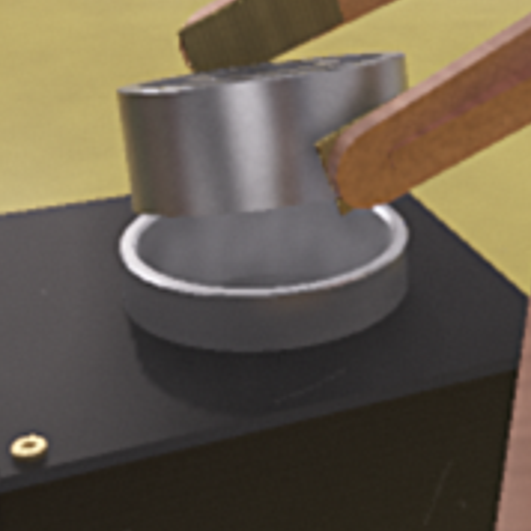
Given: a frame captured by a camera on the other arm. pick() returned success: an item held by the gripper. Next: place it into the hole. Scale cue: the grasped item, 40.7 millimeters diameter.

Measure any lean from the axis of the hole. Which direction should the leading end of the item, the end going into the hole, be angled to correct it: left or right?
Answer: left

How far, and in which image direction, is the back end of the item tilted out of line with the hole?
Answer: 6° to the left

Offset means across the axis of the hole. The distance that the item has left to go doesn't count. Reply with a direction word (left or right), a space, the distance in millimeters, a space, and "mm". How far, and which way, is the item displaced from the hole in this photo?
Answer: right 2.1 mm

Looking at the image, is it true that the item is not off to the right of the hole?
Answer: No

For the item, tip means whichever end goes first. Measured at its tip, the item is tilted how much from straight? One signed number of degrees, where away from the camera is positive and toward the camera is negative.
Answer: -14°

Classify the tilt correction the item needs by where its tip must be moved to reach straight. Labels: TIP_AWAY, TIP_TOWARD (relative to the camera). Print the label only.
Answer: TIP_AWAY

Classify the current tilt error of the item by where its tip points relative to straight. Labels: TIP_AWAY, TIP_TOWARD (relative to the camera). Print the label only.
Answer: TIP_TOWARD

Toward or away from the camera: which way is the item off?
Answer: Toward the camera
